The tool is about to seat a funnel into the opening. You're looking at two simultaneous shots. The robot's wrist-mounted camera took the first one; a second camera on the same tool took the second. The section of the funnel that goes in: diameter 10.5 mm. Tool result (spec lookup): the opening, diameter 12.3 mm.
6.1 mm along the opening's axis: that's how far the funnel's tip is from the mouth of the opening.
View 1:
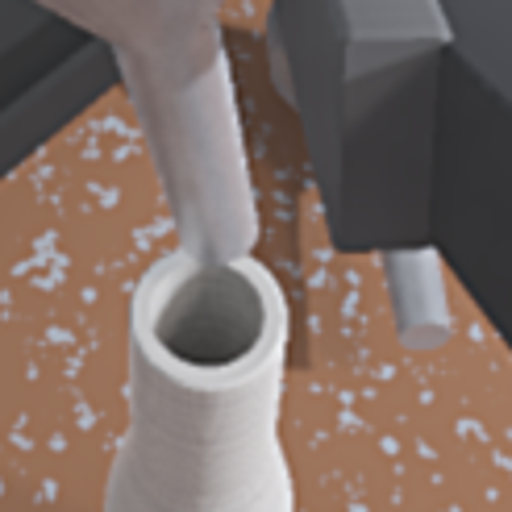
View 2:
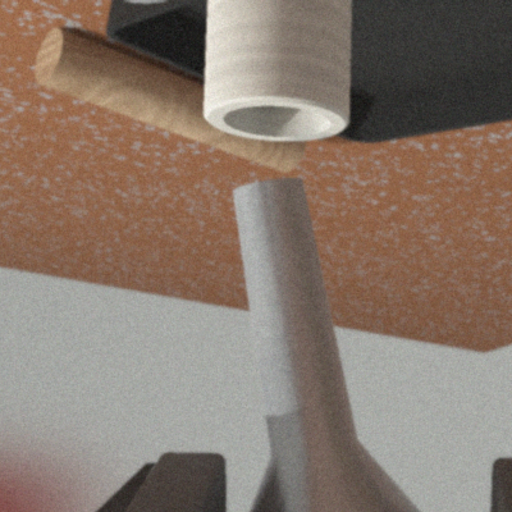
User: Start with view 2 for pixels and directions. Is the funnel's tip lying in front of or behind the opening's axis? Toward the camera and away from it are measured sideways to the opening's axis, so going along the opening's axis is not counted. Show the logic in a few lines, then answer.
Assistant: View 2: tip at (267, 185), opening at (276, 122)
View 1: tip at (218, 232), opening at (207, 312)
Let g be the gap along the axis, d the offset away from view 2's camera, and s the offset to the right in view 2
s ≈ -0.8 mm
In view 2 it looks 7.5 mm out along the axis: 0.96 g + 0.28 d = 7.5
In view 1 it looks 8.0 mm out along the axis: 0.51 g + 0.86 d - 0.01 s = 8.0
Solving: g = 6.2 mm, d = 5.6 mm
=> Behind
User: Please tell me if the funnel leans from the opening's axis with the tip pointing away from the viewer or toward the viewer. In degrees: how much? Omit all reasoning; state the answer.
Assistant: Toward, 5 degrees
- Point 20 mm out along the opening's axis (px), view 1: (212, 200)
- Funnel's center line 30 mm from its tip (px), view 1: (164, 27)
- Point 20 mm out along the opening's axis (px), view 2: (271, 294)
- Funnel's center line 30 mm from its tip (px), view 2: (312, 433)
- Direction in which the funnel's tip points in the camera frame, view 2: [-0.18, -0.98, 0.01]
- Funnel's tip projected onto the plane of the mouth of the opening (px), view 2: (269, 135)
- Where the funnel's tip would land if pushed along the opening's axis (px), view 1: (216, 265)
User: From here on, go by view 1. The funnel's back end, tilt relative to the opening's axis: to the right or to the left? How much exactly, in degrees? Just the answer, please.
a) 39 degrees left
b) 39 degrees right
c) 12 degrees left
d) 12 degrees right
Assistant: c
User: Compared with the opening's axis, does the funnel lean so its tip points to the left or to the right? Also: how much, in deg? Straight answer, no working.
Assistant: Right, 12 degrees
